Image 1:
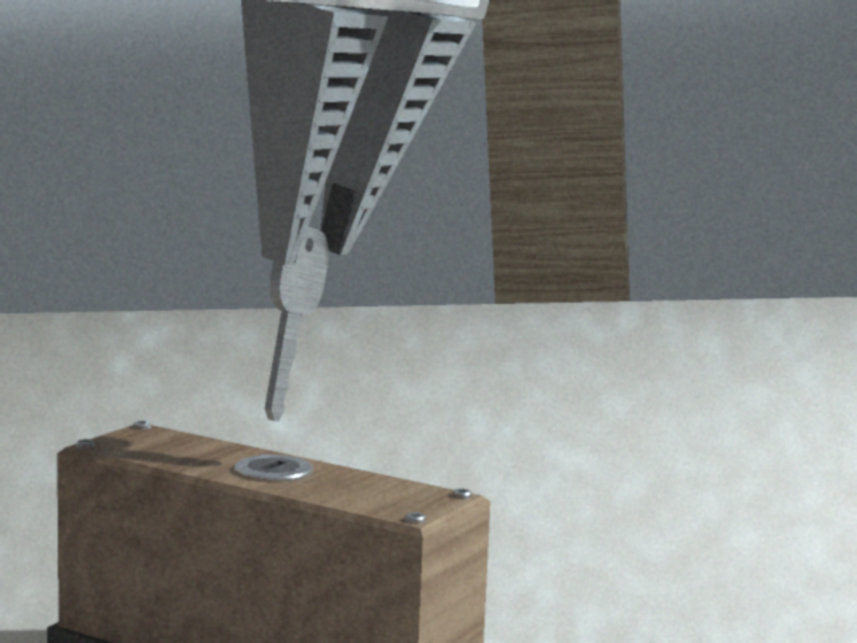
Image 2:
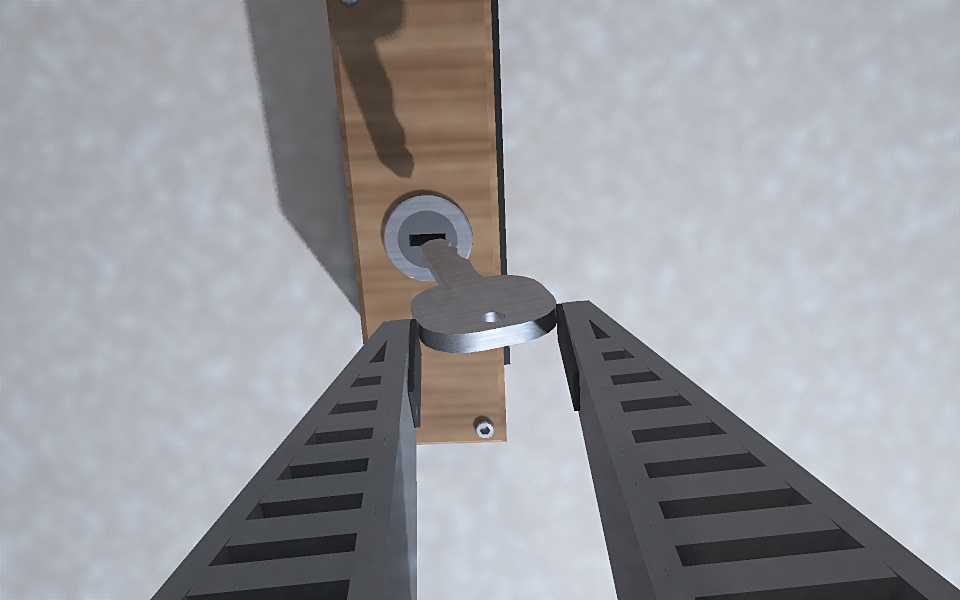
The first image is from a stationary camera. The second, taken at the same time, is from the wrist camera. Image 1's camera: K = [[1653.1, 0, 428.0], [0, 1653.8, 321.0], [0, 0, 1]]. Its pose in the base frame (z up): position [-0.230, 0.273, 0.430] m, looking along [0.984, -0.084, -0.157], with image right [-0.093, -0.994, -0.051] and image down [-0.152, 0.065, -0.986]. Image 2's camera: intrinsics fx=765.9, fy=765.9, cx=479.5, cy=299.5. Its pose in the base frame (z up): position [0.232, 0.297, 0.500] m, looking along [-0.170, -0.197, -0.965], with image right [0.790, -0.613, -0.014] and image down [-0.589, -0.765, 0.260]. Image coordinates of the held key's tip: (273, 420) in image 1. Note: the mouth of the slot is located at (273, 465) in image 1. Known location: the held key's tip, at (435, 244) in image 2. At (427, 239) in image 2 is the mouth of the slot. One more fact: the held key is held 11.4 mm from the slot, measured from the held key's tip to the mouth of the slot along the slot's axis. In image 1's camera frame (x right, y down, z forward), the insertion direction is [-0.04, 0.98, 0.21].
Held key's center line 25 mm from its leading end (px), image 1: (289, 328)
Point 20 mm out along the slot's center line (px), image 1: (275, 392)
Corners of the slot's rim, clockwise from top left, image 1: (259, 468), (278, 460), (287, 462), (268, 470)
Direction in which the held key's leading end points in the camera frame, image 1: [-0.17, 0.99, -0.02]
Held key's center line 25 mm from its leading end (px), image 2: (461, 281)
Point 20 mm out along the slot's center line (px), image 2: (420, 267)
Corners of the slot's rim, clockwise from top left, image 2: (408, 234), (445, 233), (446, 244), (409, 246)
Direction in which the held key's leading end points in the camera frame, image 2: [-0.25, -0.34, 0.91]
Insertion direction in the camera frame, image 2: [0.01, -0.36, 0.93]
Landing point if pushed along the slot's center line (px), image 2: (438, 229)
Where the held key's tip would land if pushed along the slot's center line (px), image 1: (272, 461)
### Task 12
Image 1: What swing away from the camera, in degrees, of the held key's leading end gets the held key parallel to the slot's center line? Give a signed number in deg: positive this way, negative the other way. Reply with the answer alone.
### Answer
12
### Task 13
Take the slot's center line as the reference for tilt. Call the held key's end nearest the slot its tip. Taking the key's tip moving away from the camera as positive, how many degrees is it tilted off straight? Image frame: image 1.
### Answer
-12°
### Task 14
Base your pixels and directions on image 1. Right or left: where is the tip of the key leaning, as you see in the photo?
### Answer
left
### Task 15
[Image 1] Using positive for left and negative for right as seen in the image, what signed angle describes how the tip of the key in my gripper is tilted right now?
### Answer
9°
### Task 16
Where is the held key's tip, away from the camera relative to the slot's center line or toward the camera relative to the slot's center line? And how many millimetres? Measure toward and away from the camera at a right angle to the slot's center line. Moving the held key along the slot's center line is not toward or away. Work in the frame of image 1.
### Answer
Away, 3.5 mm
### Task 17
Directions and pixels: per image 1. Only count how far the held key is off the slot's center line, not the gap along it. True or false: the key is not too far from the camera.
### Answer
False
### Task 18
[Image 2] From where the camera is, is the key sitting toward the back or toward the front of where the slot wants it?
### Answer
front
